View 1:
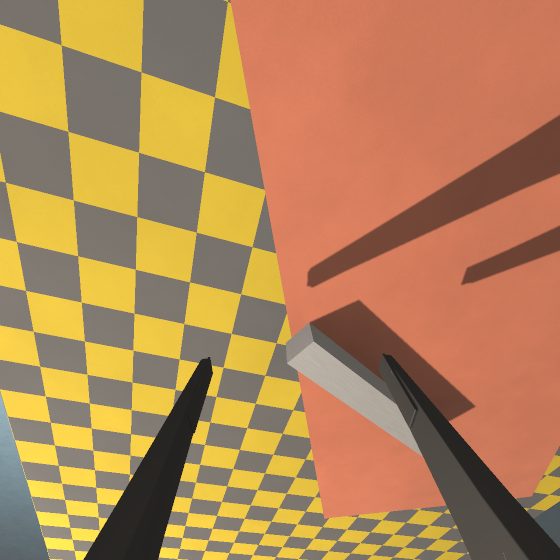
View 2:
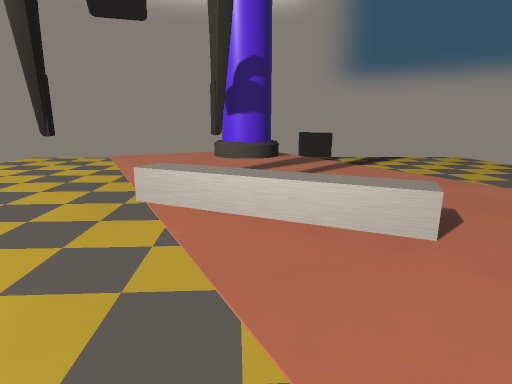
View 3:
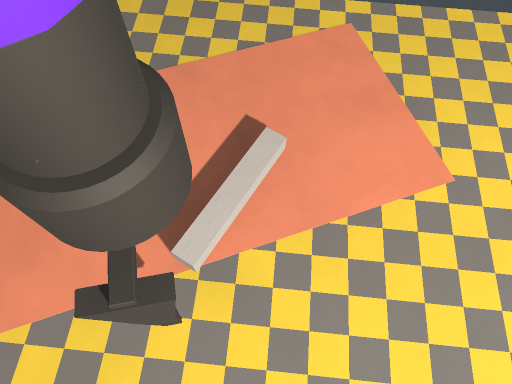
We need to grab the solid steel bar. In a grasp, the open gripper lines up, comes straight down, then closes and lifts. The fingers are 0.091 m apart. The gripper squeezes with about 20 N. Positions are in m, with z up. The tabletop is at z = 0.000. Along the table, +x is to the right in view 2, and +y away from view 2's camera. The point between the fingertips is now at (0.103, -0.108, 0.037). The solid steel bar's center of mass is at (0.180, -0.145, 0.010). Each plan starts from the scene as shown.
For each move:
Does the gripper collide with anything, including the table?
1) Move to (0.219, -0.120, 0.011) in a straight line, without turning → Yes
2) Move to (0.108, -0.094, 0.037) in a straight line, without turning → No
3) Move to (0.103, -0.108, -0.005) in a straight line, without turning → Yes
